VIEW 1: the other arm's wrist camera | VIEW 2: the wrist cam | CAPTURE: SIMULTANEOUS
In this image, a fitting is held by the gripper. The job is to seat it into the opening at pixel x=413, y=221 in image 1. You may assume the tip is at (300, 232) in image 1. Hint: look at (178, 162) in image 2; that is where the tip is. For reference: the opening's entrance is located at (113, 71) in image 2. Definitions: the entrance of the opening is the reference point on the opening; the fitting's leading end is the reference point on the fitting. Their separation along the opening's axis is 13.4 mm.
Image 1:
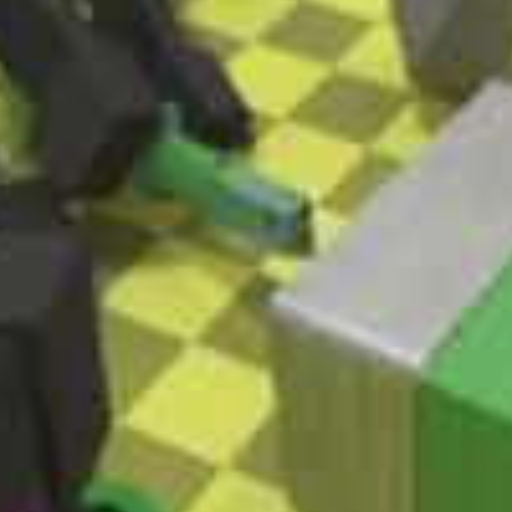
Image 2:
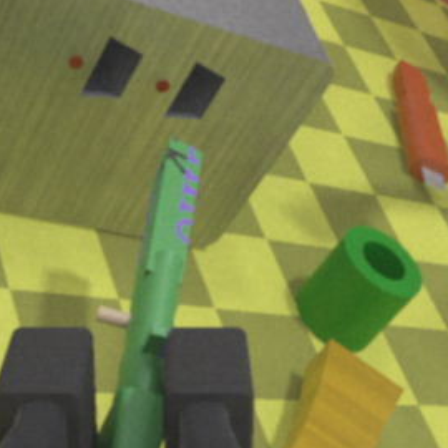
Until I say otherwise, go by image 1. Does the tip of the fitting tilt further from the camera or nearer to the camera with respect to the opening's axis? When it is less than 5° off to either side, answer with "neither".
nearer
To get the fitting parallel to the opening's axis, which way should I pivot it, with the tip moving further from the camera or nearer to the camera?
further
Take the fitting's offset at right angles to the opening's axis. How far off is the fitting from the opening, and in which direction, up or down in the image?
7.5 mm down
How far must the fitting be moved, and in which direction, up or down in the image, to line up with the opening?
7.5 mm up
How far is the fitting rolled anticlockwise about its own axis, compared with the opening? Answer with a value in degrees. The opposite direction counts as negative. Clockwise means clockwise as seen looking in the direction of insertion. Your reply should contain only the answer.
+13
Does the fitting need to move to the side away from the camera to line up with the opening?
Yes
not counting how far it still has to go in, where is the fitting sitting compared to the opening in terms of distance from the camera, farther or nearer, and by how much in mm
nearer, 3.9 mm
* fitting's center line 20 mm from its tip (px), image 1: (220, 190)
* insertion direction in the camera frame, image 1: [0.86, 0.37, -0.36]
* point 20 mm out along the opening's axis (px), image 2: (144, 172)
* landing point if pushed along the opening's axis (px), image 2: (157, 98)
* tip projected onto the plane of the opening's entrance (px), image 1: (381, 267)
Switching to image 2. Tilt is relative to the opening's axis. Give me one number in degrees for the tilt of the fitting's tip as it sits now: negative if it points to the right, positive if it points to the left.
-21°
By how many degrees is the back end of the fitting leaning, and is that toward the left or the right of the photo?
21°, toward the left.
